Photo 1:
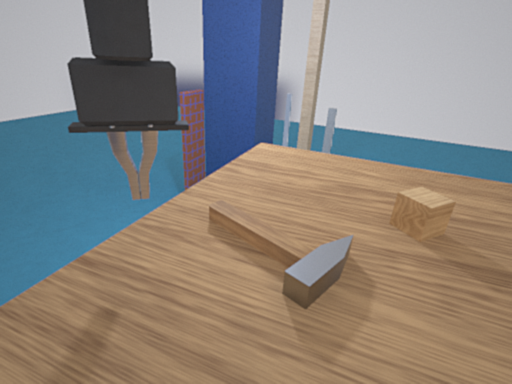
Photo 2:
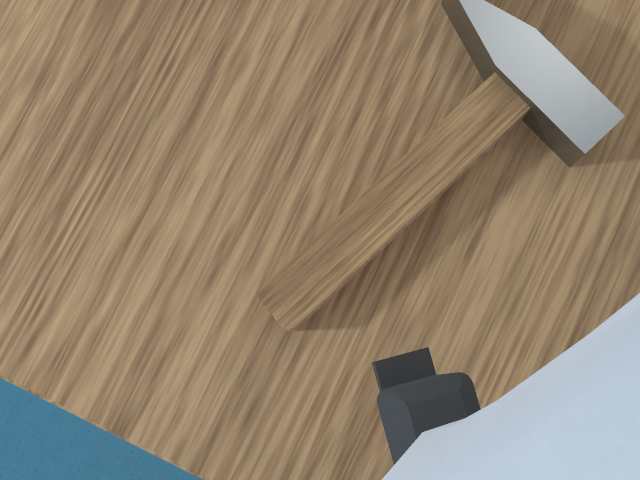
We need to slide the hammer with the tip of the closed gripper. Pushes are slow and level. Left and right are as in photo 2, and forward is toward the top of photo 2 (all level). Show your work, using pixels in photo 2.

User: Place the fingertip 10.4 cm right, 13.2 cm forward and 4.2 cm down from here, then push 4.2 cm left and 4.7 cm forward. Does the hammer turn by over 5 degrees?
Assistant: Center of mass: (521, 92)
Path: (621, 195) to (529, 101)
Looking along the push, its line passes 0.1 cm left of the center of mass.
That leaves almost no lever to turn it.
Answer: No.
